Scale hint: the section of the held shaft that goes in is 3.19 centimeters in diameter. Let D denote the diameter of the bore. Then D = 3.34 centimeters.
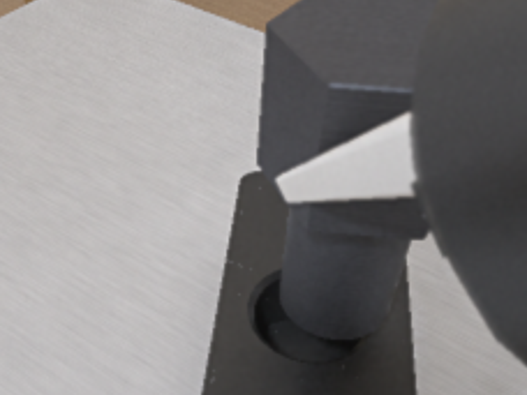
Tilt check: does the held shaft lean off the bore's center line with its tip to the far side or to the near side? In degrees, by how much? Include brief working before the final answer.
If it were straight, the held shaft would be seen about 41° from end-on
It's seen about 41° from end-on
Its top leans 41 - 41 = 0°
Answer: 0°
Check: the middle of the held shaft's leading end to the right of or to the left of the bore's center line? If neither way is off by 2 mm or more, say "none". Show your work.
Tip at (333, 300), bore at (310, 311)
Gap along the axis ≈ 5.3 mm
Pushed straight in, it lands at (330, 311)
Its miss has a component of 20.0 px right
Scale that way ≈ 3.4 px/mm
Offset = 20.0 / 3.4 = 5.9 mm
Answer: right
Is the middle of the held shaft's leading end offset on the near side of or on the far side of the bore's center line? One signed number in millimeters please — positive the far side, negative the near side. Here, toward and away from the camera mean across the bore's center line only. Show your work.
Tip at (333, 300), bore at (310, 311)
Gap along the axis ≈ 5.3 mm
Pushed straight in, it lands at (330, 311)
Its miss has a component of 4.5 px to the far side
Scale that way ≈ 2.58 px/mm
Offset = 4.5 / 2.58 = 1.7 mm
Answer: 1.7
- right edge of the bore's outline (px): (365, 324)
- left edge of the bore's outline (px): (255, 299)
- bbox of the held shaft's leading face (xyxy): [285, 265, 381, 338]
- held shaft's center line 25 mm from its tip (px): (346, 238)
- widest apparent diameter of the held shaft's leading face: 97 px
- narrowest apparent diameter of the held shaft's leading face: 71 px
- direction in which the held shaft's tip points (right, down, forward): [-0.02, 0.67, 0.74]
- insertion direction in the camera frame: [-0.03, 0.67, 0.74]
